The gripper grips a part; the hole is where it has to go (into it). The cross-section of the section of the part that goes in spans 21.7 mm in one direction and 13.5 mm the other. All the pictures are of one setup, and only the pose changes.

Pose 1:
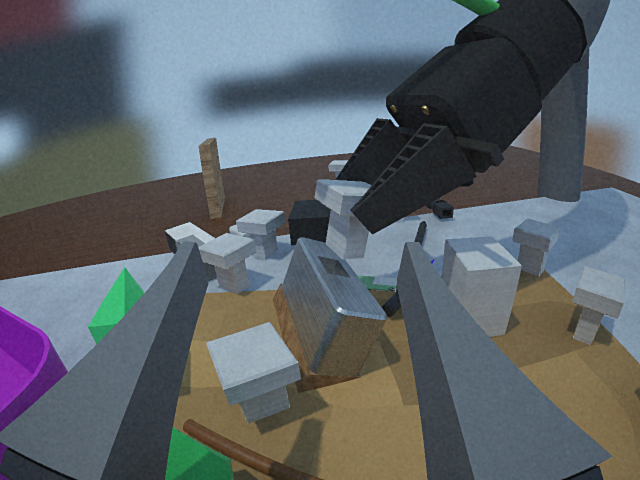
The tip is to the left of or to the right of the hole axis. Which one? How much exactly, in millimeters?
right, 2.3 mm

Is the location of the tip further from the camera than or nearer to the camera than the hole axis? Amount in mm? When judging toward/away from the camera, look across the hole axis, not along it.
further, 3.5 mm

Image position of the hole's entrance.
(333, 266)

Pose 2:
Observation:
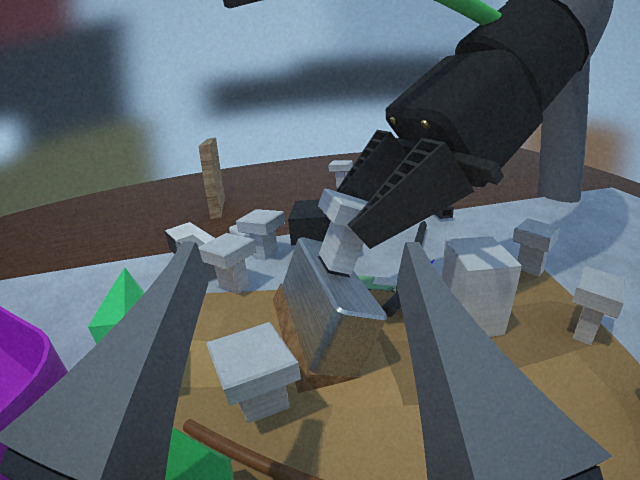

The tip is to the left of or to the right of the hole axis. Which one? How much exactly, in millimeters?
0.0 mm

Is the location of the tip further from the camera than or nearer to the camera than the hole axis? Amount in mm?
0.0 mm

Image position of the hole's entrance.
(333, 266)

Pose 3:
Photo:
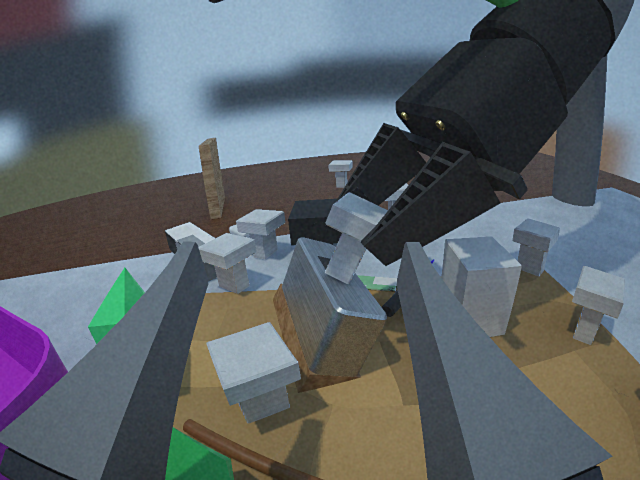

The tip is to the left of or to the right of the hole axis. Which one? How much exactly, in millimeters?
right, 4.9 mm

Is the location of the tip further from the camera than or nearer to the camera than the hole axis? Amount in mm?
nearer, 7.8 mm

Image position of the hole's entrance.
(333, 266)

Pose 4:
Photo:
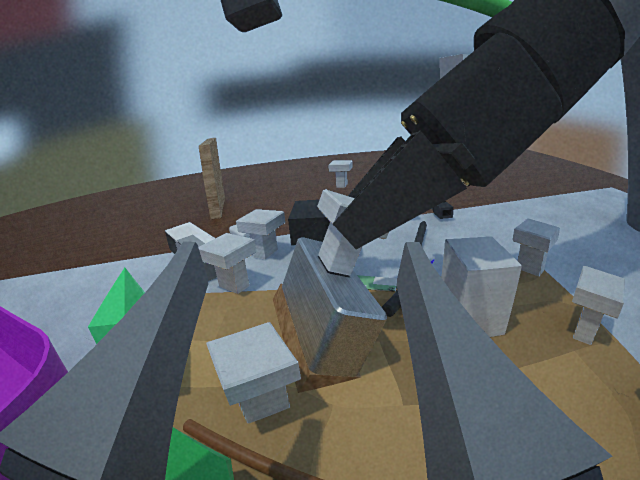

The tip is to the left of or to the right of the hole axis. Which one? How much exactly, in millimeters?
left, 0.1 mm

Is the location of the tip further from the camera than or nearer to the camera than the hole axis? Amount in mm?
0.0 mm

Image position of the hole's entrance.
(333, 266)

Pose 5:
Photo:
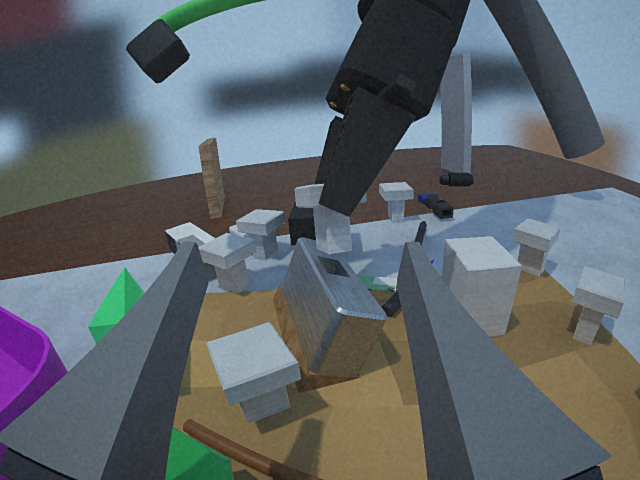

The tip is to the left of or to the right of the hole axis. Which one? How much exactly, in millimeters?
left, 3.2 mm

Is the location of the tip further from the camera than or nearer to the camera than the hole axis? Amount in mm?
further, 3.6 mm

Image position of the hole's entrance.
(333, 266)

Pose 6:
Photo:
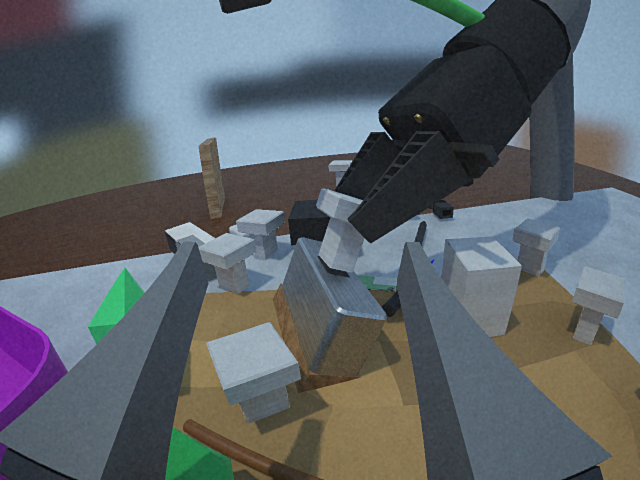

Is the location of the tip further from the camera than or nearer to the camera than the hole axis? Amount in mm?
nearer, 2.5 mm

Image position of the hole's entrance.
(333, 266)

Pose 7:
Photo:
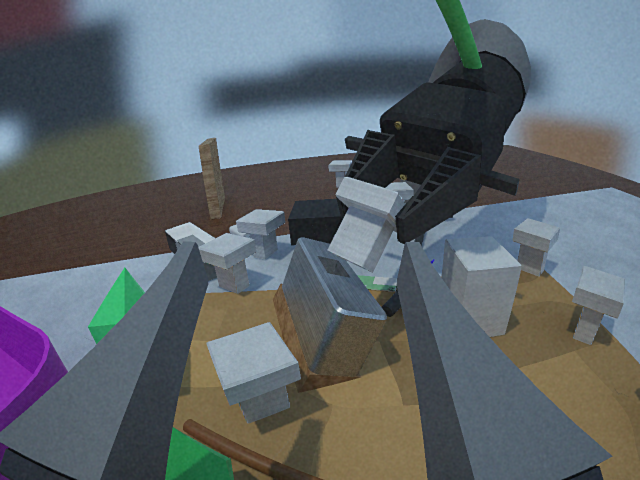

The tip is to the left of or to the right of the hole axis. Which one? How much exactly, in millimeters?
right, 7.1 mm

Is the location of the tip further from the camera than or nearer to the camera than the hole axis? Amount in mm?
nearer, 18.5 mm

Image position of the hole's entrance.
(333, 266)

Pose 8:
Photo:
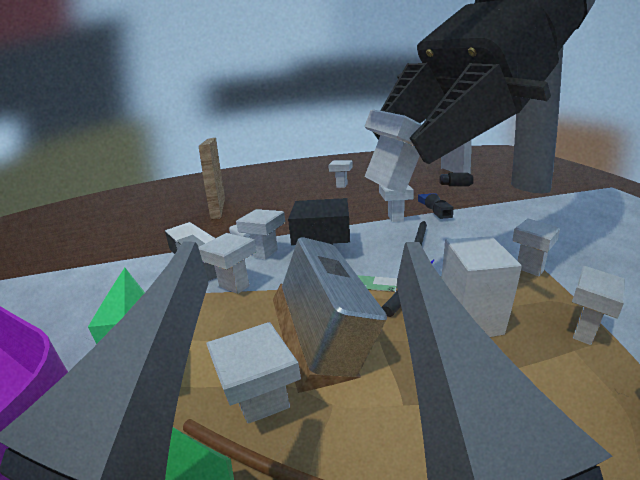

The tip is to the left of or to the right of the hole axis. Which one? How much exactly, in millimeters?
right, 9.5 mm

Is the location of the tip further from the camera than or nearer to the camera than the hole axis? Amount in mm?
further, 6.0 mm

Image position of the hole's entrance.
(333, 266)
